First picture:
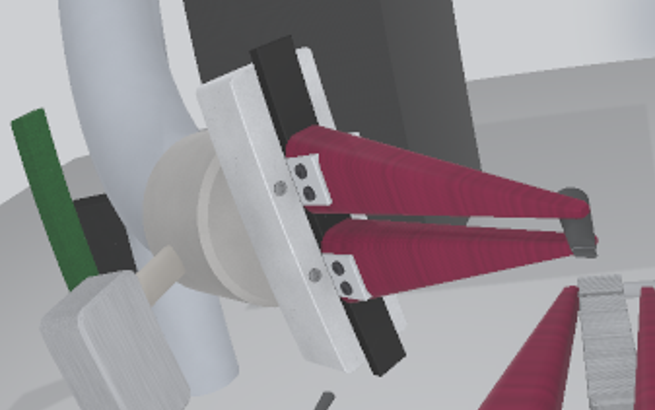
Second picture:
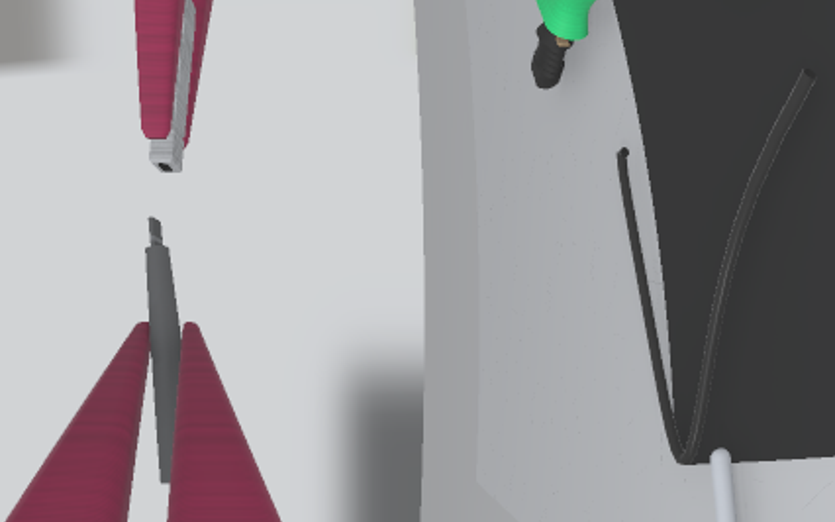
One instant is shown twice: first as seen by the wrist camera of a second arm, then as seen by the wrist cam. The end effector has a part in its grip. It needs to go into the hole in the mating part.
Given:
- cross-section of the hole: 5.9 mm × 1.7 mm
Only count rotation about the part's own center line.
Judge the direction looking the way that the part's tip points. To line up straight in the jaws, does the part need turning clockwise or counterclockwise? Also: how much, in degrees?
clockwise, 17°
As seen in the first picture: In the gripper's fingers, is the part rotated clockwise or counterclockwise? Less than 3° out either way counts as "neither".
clockwise
